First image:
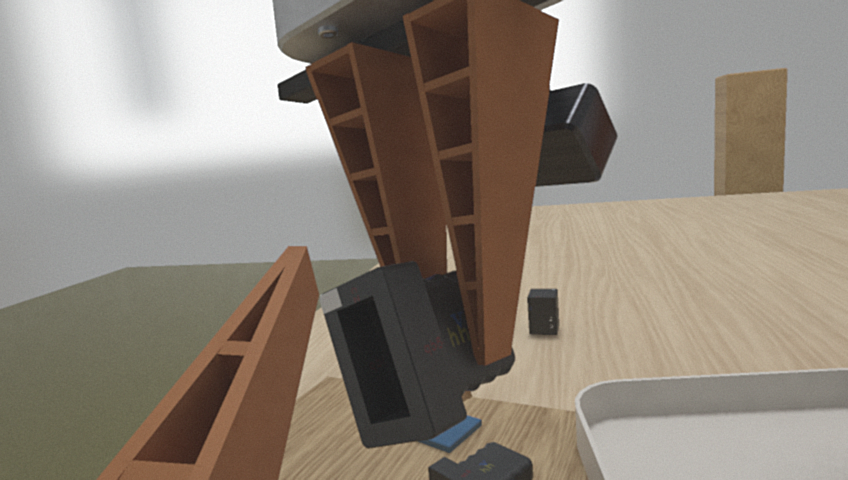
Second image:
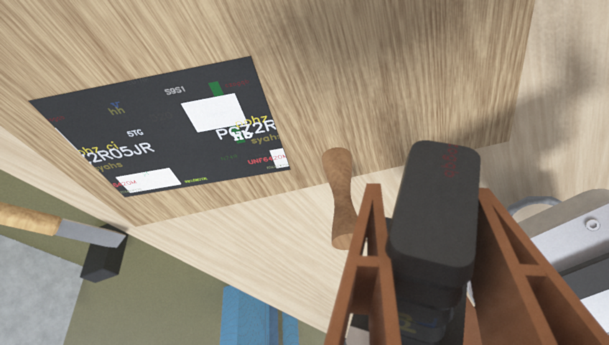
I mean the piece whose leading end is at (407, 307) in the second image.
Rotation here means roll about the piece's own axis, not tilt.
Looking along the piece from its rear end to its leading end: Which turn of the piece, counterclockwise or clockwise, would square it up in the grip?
Counterclockwise

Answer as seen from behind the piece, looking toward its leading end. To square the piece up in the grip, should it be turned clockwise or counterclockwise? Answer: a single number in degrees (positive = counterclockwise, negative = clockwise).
15

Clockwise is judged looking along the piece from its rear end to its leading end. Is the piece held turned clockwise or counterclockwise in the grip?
Clockwise

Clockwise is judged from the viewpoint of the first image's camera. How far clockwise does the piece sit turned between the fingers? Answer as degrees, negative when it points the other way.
-15
